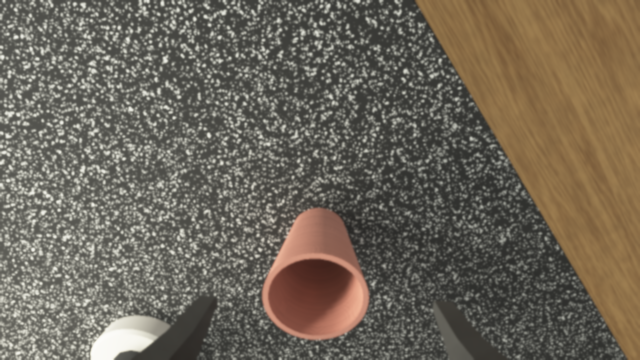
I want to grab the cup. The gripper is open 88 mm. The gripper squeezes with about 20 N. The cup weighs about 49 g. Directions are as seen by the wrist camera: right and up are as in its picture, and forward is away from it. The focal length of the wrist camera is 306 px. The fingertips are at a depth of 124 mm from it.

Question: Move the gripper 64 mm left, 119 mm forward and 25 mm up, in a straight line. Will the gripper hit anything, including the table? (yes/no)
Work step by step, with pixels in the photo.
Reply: Path of the gripper's tip: (324, 302) to (241, 211)
Height above the table: 135 mm to 16 mm
After 76 mm, a finger hits the cup at (337, 258).
Answer: yes
